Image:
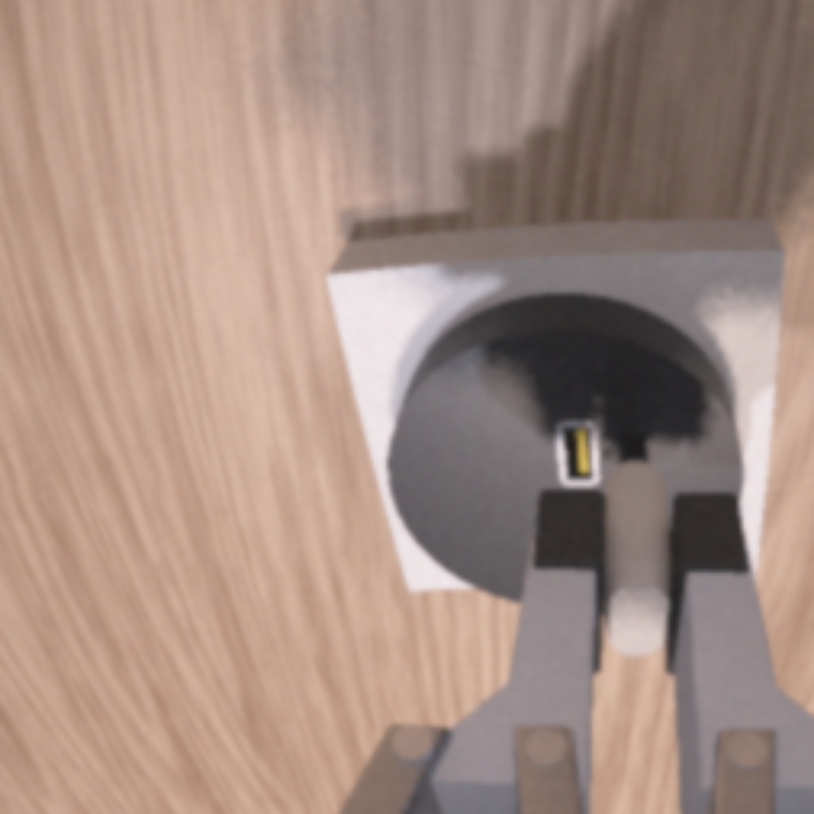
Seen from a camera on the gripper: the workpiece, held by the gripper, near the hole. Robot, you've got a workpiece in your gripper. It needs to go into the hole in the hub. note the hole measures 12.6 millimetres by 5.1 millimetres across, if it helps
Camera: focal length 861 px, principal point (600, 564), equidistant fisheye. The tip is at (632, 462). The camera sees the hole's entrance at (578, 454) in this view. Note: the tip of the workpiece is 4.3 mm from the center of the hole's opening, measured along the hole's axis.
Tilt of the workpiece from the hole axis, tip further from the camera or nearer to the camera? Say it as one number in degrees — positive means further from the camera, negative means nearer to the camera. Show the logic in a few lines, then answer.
If it were straight, the workpiece would be seen about 38° from end-on
It's seen about 34° from end-on
Its rear end leans 38 - 34 = 4° nearer to the camera, so its tip points further from the camera
So: 4
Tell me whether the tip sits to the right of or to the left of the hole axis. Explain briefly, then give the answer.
Tip at (632, 462), hole at (578, 454)
Gap along the axis ≈ 4.3 mm
Pushed straight in, it lands at (632, 448)
Its miss has a component of 54.1 px to the right
Scale that way ≈ 5.47 px/mm
Offset = 54.1 / 5.47 = 9.9 mm
So: right
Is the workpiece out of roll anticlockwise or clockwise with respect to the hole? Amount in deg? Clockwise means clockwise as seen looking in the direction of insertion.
clockwise, 4°
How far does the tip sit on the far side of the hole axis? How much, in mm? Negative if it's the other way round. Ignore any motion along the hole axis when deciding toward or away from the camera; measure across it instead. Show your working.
Tip at (632, 462), hole at (578, 454)
Gap along the axis ≈ 4.3 mm
Pushed straight in, it lands at (632, 448)
Its miss has a component of 6.4 px nearer to the camera
Scale that way ≈ 4.35 px/mm
Offset = 6.4 / 4.35 = 1.5 mm
So: -1.5
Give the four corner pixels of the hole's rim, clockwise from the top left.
(561, 426), (589, 425), (593, 480), (566, 481)
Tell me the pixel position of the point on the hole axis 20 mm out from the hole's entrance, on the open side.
(575, 527)
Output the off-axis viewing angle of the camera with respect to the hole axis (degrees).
37°
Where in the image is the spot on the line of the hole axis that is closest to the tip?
(577, 468)
